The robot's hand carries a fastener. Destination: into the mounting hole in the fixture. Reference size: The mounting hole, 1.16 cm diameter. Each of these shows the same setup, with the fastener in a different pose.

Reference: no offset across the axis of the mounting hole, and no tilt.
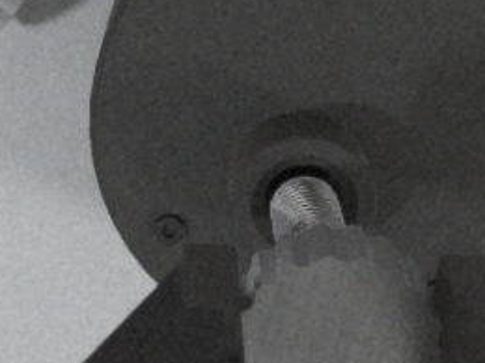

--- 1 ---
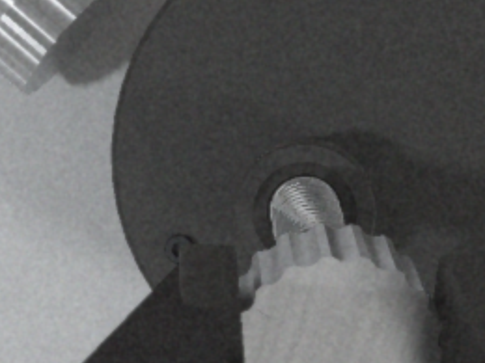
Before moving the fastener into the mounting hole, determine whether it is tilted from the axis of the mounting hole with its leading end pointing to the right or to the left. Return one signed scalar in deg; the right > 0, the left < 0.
-6.2
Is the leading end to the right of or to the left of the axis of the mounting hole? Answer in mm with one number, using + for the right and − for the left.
+0.1
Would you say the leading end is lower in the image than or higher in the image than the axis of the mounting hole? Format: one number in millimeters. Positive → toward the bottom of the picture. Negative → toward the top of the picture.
-1.6
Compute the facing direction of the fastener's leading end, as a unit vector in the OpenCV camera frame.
[-0.03, -0.38, 0.93]
